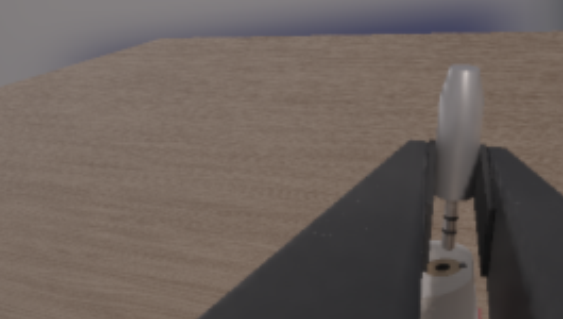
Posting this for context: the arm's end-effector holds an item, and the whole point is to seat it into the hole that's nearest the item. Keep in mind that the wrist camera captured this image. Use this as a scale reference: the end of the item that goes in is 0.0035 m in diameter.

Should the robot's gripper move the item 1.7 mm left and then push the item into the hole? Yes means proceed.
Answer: No. Tilt the item's top 10° left, pivoting on its bottom. Then make that move, and guide it straight in.
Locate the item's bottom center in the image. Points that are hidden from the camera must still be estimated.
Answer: [448, 248]
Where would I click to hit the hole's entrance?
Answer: [442, 267]
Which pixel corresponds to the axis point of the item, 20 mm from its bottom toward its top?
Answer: [455, 168]
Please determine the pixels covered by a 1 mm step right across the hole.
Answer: 4.2
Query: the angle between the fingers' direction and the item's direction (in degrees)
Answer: 90
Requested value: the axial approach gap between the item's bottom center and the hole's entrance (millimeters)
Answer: 5.0
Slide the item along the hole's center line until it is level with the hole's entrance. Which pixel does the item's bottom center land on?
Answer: [449, 267]
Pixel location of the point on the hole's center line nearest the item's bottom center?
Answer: [440, 248]
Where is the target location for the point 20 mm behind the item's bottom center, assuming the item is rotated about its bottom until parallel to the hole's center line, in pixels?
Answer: [440, 168]
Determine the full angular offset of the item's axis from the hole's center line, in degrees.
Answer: 10
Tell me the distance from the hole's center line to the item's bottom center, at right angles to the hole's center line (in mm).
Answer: 1.7
